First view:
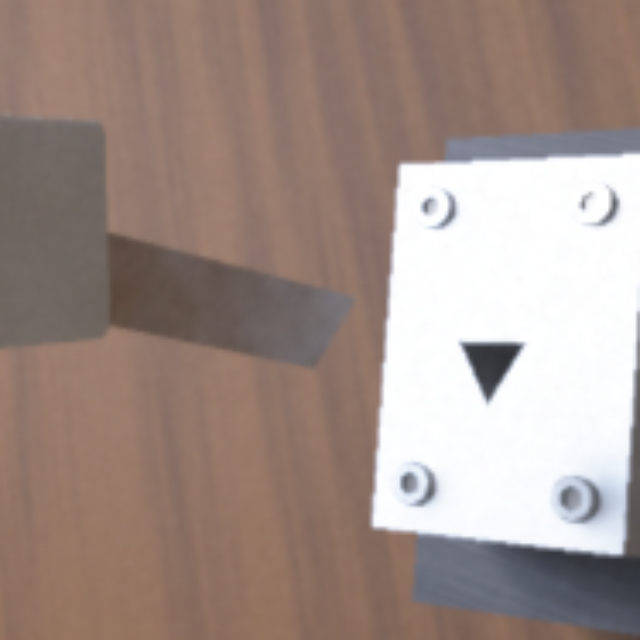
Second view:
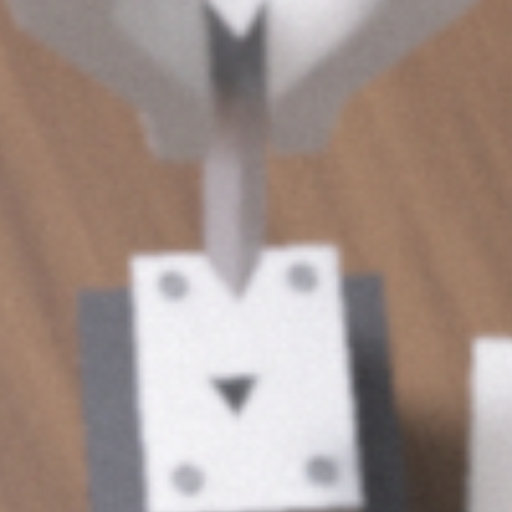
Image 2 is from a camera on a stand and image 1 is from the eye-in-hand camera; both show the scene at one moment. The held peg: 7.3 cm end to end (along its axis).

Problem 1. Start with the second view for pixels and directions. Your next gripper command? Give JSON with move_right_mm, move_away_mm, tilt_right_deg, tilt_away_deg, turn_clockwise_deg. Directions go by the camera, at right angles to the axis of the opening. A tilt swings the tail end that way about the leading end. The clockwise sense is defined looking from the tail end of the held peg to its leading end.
{"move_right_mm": 0.0, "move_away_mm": 0.0, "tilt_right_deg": 0, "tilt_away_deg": 0, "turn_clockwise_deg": 0}
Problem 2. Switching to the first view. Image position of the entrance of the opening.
(490, 362)
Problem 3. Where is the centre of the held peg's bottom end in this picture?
(318, 320)
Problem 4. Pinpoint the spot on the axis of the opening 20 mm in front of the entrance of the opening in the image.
(398, 340)
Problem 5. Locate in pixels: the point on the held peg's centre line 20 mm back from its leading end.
(201, 292)
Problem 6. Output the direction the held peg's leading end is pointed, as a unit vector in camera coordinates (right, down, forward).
[0.72, 0.18, 0.67]
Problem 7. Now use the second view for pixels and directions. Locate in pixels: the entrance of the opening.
(235, 390)
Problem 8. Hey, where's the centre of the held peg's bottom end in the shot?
(235, 276)
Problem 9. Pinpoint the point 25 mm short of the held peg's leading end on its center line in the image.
(236, 189)
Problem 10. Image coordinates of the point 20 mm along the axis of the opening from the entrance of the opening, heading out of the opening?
(235, 327)
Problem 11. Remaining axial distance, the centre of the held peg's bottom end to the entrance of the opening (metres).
0.0353 m
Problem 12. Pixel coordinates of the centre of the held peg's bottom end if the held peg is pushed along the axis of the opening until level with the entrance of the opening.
(235, 389)
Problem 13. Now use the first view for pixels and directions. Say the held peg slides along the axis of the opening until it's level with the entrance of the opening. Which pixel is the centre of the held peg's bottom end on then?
(490, 362)
